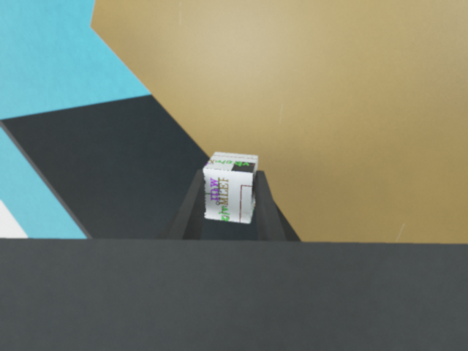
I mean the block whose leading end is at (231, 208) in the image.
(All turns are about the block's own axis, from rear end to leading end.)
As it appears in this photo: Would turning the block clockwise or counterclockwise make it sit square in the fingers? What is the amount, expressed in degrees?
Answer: Counterclockwise, 10°
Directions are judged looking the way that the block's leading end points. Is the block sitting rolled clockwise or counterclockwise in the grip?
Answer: Clockwise
